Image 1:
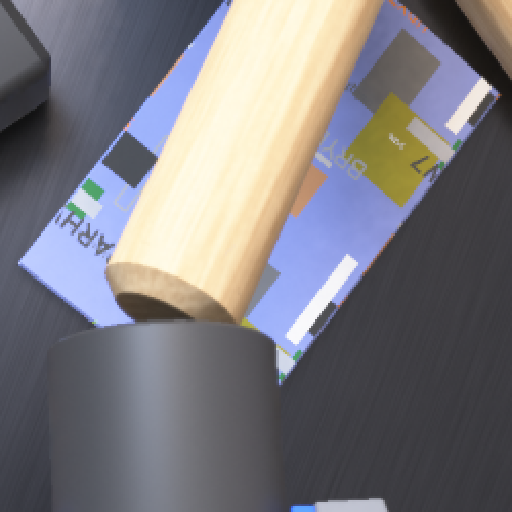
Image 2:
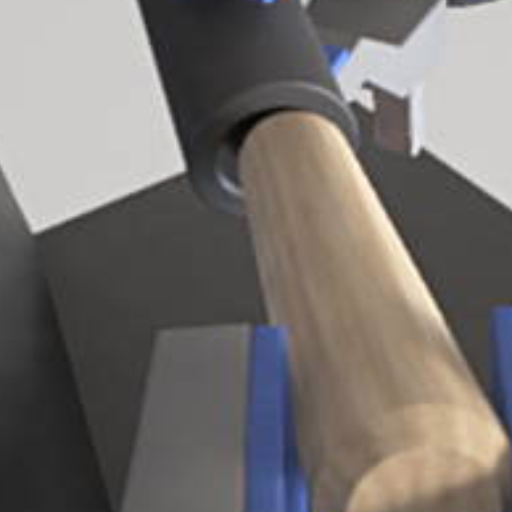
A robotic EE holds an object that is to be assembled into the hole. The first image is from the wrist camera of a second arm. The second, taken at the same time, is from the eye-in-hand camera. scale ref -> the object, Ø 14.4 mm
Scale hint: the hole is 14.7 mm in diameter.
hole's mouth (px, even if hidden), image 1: [162, 349]
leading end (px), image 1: [163, 320]
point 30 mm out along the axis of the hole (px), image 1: [148, 65]
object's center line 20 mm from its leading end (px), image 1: [240, 150]
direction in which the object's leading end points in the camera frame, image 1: [-0.39, 0.90, -0.18]
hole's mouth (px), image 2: [274, 154]
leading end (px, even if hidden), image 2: [293, 162]
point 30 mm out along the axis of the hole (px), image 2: [335, 319]
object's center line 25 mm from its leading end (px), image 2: [315, 220]
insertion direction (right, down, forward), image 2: [-0.33, -0.69, 0.64]
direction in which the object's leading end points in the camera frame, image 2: [-0.22, -0.33, 0.92]
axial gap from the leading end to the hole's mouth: 2.5 mm
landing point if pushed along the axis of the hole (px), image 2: [289, 150]
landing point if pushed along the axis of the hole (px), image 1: [164, 344]
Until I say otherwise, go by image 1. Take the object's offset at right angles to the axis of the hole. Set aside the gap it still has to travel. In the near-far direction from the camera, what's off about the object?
It's too near the camera.
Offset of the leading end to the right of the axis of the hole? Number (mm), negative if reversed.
0.2
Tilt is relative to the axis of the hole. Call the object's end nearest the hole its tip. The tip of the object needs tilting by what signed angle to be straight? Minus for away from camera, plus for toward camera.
-5°
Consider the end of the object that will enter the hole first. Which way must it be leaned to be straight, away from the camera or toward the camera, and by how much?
Away from the camera, 5°
